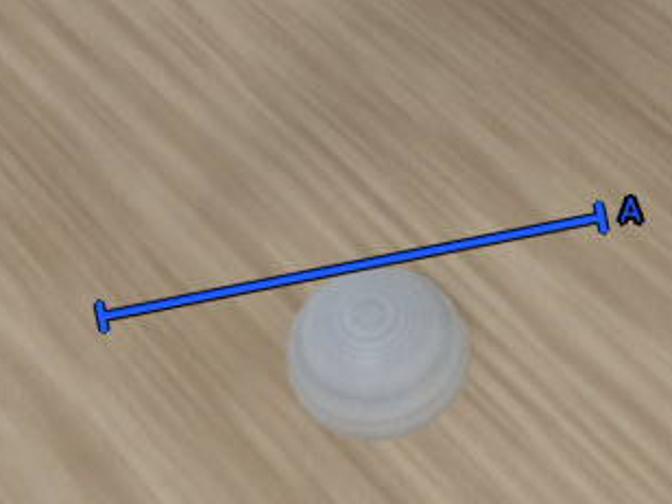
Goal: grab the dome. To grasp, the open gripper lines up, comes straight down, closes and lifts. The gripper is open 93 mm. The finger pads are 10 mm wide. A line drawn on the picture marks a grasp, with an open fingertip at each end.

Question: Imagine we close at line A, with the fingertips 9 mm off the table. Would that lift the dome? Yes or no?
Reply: No
